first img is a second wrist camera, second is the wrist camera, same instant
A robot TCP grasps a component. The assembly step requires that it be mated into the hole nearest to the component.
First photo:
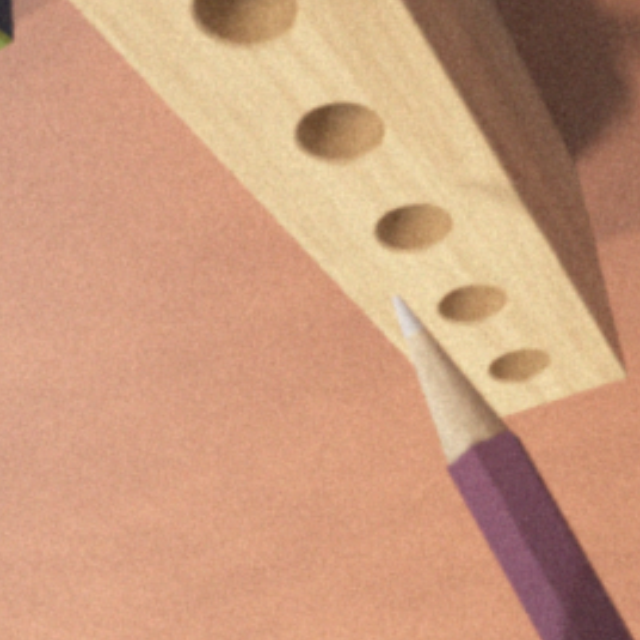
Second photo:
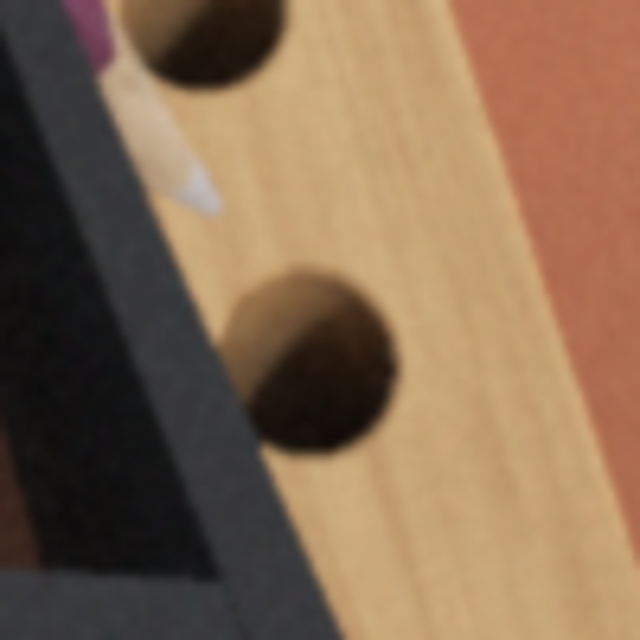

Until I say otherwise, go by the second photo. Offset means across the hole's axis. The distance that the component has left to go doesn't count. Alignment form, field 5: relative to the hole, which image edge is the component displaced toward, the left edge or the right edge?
Left edge
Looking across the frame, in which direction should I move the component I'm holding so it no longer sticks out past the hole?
To the right.
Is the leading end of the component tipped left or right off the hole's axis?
Right
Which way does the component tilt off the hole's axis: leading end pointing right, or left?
Right
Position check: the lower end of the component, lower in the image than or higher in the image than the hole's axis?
Higher
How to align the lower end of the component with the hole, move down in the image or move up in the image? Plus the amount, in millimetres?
Down, 3.5 mm
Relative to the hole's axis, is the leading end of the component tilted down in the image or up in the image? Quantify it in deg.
Down, 9°
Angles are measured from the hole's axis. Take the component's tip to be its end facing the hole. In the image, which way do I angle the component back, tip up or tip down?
Tip up
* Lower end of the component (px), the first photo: (396, 297)
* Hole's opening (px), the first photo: (342, 134)
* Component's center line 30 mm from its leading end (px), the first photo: (527, 531)
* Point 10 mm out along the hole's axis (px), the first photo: (354, 207)
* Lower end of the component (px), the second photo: (213, 207)
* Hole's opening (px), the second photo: (304, 362)
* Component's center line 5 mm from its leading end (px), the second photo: (171, 169)
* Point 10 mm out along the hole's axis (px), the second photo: (286, 321)
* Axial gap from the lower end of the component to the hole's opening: 20.1 mm
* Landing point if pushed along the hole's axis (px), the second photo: (256, 298)
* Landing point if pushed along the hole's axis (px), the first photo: (370, 150)
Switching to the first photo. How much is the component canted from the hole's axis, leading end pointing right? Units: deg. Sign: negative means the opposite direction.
-18
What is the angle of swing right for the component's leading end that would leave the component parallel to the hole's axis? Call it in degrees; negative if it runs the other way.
18
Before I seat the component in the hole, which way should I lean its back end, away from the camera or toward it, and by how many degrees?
Toward the camera, by 7 degrees.
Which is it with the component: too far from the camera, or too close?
Too far from the camera, 3.2 mm.
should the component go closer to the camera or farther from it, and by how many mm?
closer to the camera, 3.2 mm
